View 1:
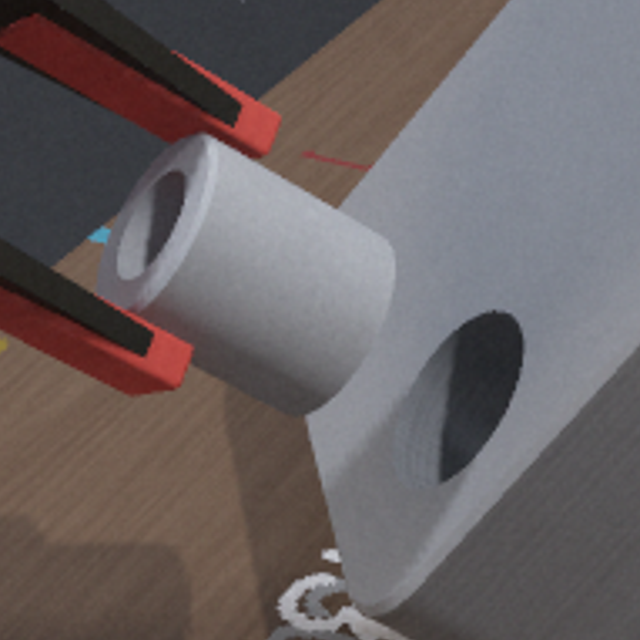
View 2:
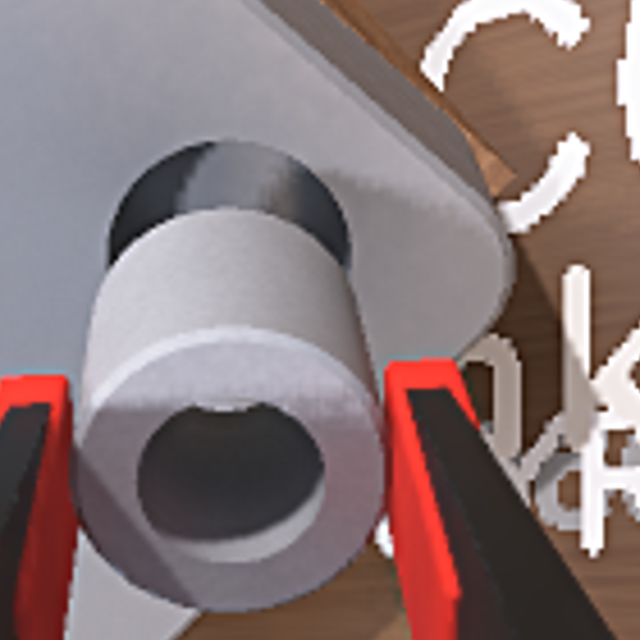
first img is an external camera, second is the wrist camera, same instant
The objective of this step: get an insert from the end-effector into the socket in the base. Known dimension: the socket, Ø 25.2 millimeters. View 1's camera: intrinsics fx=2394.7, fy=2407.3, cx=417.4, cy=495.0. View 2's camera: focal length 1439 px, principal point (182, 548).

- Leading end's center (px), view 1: (332, 325)
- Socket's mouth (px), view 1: (456, 399)
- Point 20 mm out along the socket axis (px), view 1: (332, 324)
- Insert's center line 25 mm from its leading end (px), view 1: (162, 230)
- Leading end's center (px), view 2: (225, 340)
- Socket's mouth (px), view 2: (228, 262)
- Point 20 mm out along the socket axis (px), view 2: (224, 341)
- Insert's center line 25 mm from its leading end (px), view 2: (230, 472)
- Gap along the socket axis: 20.1 mm
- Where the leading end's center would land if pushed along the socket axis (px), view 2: (229, 261)
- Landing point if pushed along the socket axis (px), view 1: (457, 400)
